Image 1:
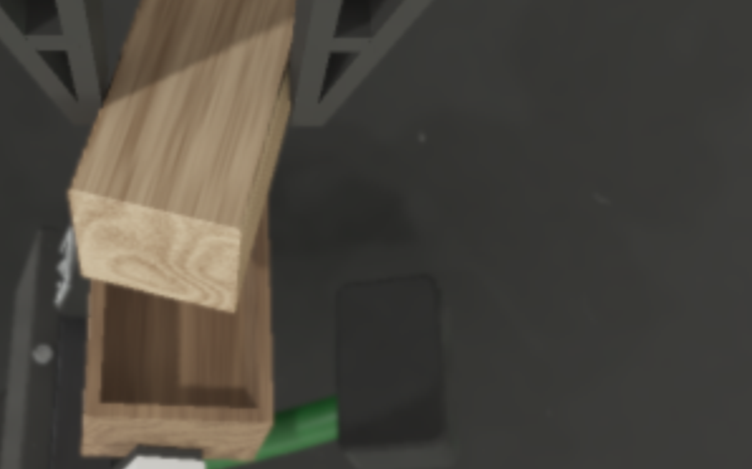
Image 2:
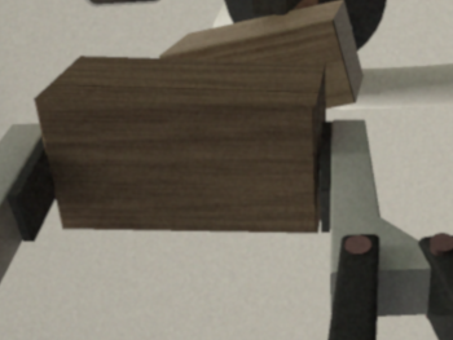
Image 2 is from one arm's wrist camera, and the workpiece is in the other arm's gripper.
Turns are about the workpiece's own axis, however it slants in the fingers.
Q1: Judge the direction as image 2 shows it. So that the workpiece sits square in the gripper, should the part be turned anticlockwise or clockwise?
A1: clockwise
